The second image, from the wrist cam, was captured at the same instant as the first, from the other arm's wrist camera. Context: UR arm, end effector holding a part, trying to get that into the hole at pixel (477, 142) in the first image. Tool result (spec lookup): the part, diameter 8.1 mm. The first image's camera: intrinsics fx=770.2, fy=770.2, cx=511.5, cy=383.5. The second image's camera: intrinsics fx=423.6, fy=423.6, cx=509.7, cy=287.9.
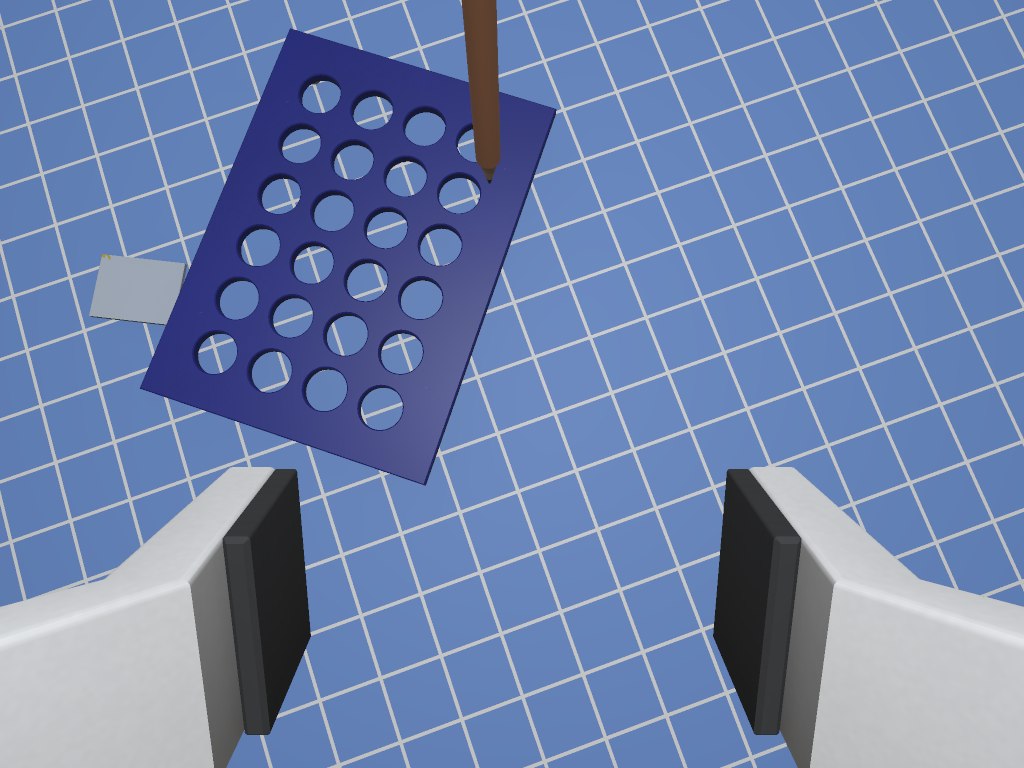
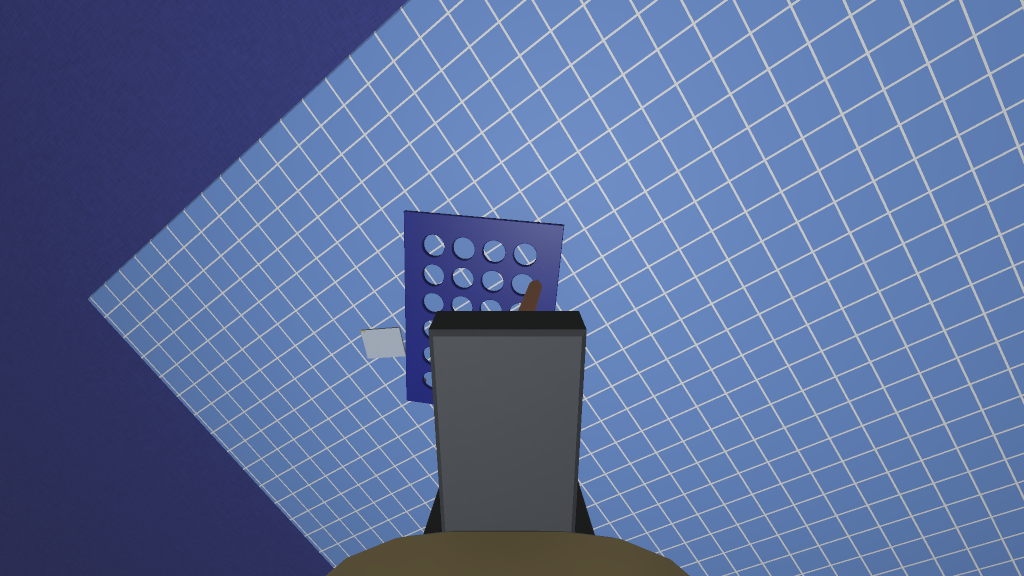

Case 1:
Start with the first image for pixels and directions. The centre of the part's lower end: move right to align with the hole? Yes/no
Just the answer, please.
No

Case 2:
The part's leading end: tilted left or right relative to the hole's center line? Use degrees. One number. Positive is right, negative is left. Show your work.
Leading end at [489, 182]
50 mm back along its center line: [484, 99]
If it were straight, that would be at [482, 108]
The difference has a component of 3.4 px right
At about 3.53 px/mm, that's 3.4 / 3.53 = 1.0 mm
Its tail end leans asin(1.0 / 50) = 1° that way, so its leading end points left
Final answer: -1

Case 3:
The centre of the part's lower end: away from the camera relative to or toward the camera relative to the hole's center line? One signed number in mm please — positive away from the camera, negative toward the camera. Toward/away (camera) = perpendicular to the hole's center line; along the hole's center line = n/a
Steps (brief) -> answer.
The first image: leading end at [489, 182], hole at [477, 142]
The second image: leading end at [537, 280], hole at [524, 255]
Let g be the gap along the axis, d the offset away from the first image's camera, and s the offset to the right in the first image
s ≈ 2.7 mm
In the first image it looks -13.8 mm out along the axis: 0.45 g + 0.89 d - 0.01 s = -13.8
In the second image it looks 10.8 mm out along the axis: 0.26 g - 0.68 d - 0.68 s = 10.8
Solving: g = 3.5 mm, d = -17.2 mm
Final answer: -17.2

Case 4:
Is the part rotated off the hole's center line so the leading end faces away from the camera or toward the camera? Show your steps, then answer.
If it were straight, the part would be seen about 24° from end-on
It's seen about 27° from end-on
Its tail end leans 27 - 24 = 3° away from the camera, so its leading end points toward the camera
Final answer: Toward
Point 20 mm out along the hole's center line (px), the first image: [474, 113]
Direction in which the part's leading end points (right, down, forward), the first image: [0.00, 0.22, 0.98]
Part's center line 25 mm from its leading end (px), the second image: [534, 290]
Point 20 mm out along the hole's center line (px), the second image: [521, 263]
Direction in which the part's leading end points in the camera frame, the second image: [0.14, -0.25, 0.96]
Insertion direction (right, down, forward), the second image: [0.14, -0.31, 0.94]
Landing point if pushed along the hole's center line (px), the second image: [538, 278]
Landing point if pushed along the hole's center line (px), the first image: [490, 186]

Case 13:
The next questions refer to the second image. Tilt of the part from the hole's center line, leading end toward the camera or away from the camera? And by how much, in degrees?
3 deg away

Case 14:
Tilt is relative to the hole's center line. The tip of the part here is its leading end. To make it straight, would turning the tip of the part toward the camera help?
Yes
